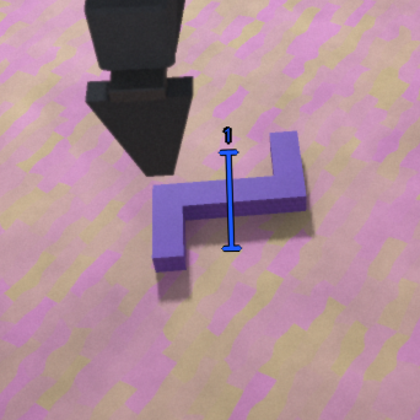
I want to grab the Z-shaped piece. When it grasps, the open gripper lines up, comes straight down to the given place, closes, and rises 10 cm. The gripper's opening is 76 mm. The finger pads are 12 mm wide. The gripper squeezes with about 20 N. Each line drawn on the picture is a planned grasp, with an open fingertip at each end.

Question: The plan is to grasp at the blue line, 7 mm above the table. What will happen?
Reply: It's held firmly, and lifts cleanly.
